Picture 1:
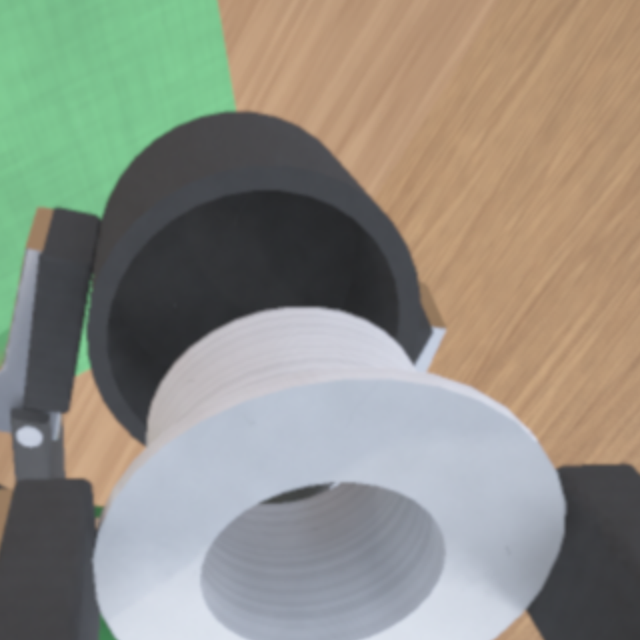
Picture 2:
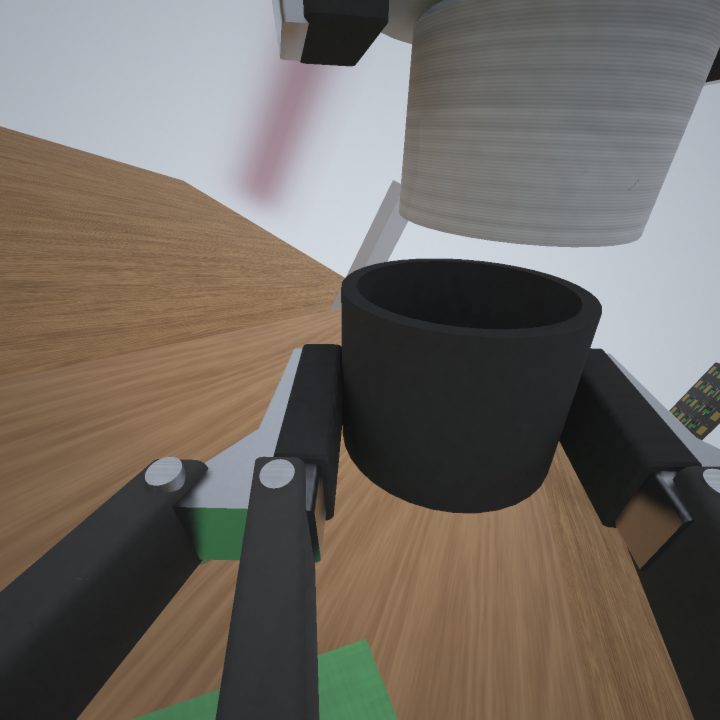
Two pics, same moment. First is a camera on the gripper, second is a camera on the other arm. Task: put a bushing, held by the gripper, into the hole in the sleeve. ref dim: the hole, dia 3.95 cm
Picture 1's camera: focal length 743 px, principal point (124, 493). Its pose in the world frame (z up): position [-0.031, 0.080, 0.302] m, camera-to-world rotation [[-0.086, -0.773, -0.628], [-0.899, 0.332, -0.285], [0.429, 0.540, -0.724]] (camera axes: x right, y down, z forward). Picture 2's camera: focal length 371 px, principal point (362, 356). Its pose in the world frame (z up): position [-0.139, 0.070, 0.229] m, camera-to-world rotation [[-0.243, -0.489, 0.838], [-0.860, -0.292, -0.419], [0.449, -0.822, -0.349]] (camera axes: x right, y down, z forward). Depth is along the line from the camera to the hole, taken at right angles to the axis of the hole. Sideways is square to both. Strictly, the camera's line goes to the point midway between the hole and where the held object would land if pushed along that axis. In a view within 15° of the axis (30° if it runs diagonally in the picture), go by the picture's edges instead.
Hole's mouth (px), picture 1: (250, 340)
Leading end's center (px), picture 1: (282, 431)
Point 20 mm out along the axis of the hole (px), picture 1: (272, 416)
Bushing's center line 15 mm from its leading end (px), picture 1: (303, 509)
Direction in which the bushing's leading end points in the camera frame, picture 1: [0.00, -0.65, 0.76]
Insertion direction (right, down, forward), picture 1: [0.01, -0.60, 0.80]
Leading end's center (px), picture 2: (510, 217)
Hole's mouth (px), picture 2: (462, 286)
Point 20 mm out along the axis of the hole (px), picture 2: (480, 165)
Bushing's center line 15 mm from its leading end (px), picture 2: (537, 100)
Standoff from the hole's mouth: 12.9 mm
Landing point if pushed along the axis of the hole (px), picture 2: (495, 297)
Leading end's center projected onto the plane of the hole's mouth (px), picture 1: (267, 383)
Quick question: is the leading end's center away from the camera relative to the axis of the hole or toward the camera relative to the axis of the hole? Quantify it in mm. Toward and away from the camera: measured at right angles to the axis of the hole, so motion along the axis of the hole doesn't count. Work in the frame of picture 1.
7.2 mm away
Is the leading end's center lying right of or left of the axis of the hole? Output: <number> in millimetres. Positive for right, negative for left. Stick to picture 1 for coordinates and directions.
0.7
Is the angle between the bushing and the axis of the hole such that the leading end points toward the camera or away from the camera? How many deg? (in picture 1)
3° toward
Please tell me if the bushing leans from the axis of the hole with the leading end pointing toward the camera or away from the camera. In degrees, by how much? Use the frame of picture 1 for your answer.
3° toward
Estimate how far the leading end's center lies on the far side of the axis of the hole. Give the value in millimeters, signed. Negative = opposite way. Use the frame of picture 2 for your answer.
-4.4
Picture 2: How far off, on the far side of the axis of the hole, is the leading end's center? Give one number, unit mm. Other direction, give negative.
-4.4
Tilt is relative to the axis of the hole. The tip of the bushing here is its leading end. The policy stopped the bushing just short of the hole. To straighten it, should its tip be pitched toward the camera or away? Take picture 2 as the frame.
Its tip should be pitched toward the camera.
